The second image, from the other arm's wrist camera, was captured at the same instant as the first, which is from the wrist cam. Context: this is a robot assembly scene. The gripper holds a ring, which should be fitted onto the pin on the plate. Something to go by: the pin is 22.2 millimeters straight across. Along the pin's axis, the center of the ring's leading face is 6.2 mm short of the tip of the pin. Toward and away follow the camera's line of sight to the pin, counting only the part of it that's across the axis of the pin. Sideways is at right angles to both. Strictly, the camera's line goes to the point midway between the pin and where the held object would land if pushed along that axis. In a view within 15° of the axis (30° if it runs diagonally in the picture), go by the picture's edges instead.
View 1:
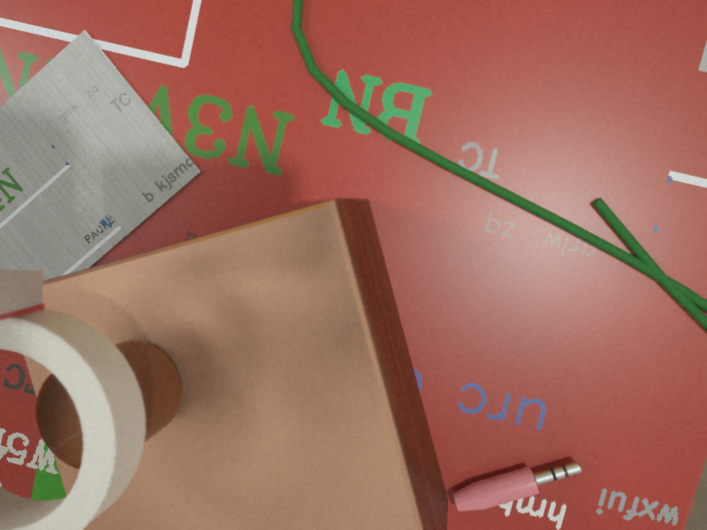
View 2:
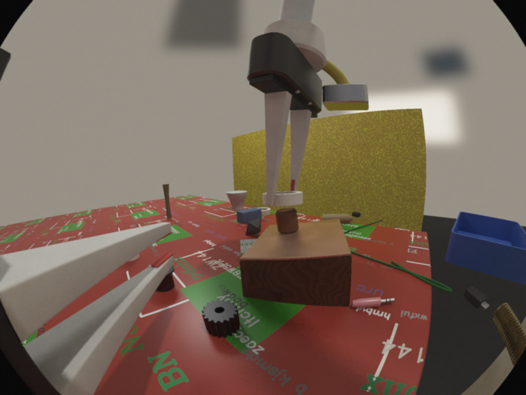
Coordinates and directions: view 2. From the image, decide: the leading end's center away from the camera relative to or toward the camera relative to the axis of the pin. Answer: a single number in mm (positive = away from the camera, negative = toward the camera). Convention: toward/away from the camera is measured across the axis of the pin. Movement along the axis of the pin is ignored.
3.8

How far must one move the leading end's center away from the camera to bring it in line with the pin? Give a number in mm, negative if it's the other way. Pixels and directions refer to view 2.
-3.8

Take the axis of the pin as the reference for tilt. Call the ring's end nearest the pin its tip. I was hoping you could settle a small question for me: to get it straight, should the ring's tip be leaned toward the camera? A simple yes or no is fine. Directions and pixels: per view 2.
No

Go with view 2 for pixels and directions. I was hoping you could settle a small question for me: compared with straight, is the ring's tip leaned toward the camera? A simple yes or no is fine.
Yes

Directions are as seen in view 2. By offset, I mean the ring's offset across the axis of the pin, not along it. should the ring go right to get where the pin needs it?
yes

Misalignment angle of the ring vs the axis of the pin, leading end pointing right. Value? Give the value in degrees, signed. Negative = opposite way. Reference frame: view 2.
-6

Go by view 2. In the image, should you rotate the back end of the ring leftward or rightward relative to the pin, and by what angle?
Leftward, 6°
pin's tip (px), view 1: (78, 421)
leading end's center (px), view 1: (39, 419)
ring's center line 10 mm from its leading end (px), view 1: (1, 437)
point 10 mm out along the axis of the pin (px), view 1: (42, 442)
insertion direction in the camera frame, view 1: [0.18, -0.11, 0.98]
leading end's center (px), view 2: (282, 203)
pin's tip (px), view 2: (285, 209)
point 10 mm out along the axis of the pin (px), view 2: (284, 200)
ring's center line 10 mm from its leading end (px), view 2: (282, 193)
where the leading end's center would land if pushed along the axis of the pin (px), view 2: (283, 209)
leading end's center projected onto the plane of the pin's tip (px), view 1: (62, 407)

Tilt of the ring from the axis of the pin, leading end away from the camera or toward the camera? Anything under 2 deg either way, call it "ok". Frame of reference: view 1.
away

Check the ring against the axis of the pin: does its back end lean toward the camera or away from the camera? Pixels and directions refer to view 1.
toward

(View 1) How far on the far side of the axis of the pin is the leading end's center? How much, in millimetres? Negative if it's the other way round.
1.7

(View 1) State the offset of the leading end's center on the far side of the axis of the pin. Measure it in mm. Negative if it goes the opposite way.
1.7
